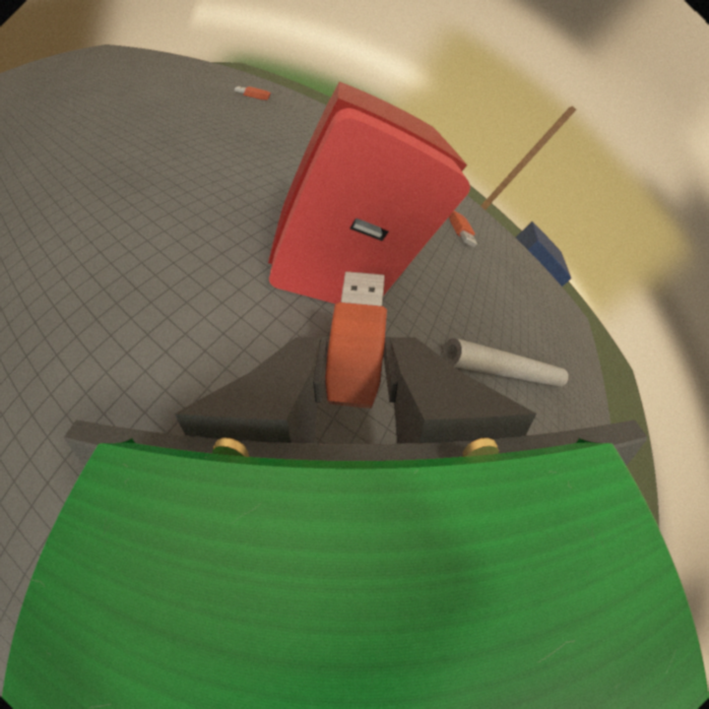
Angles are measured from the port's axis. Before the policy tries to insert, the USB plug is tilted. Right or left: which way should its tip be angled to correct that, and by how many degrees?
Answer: Left, 10 degrees
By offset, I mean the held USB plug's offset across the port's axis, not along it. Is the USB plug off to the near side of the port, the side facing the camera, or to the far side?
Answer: far
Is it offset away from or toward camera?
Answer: Away
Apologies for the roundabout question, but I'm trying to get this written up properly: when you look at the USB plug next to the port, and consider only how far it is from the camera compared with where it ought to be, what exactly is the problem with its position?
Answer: It's too far from the camera
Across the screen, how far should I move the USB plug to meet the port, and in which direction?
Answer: 3.1 mm to the right
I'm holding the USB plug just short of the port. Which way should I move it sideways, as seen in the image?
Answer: Right.
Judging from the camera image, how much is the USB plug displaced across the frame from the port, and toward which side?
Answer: 3.1 mm toward the left
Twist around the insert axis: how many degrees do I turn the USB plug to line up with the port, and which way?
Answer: 27°, clockwise
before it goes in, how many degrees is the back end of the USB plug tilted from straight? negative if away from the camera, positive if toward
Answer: -14°
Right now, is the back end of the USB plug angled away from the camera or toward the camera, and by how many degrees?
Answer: Away from the camera, 14 degrees
